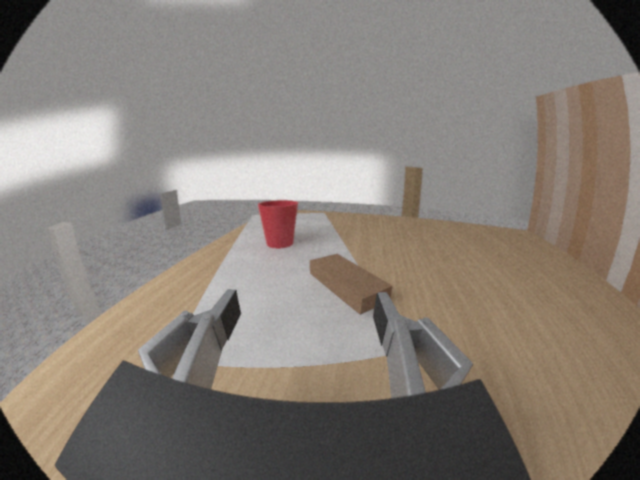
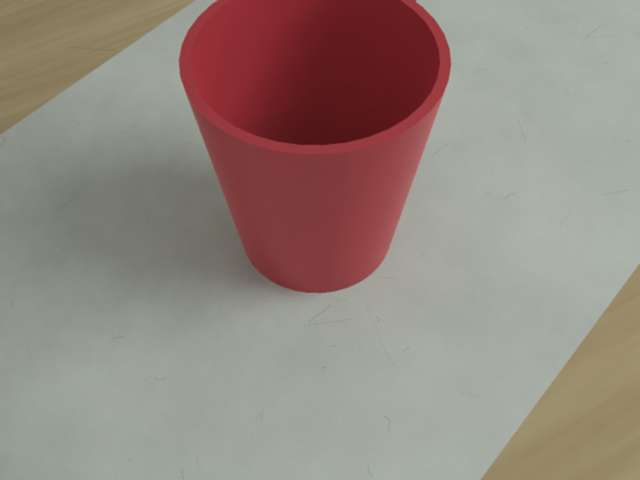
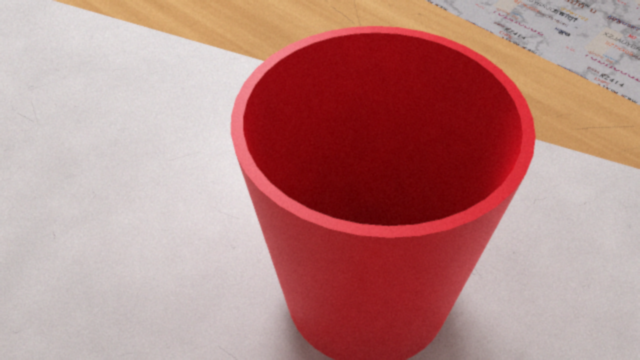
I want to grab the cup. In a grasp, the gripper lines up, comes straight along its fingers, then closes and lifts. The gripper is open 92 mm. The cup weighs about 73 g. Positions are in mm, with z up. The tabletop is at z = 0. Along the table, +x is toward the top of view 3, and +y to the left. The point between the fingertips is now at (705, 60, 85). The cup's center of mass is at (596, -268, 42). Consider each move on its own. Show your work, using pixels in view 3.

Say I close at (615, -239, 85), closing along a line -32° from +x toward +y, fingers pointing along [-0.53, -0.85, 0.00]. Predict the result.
Open fingertips: (185, 187) and (356, 15)
Their height above the table: 85 mm
Way in: clear.
The fingers overlap it by 8 mm from their tips.
They meet a corner or a slope.
That's too steep for friction to hold.
Answer: It slips out as the fingers close.

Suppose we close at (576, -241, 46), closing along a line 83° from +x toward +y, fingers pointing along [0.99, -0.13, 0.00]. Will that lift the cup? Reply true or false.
Open fingertips: (144, 253) and (439, 284)
Their height above the table: 46 mm
Way in: a finger hits the cup at (443, 281).
Answer: false
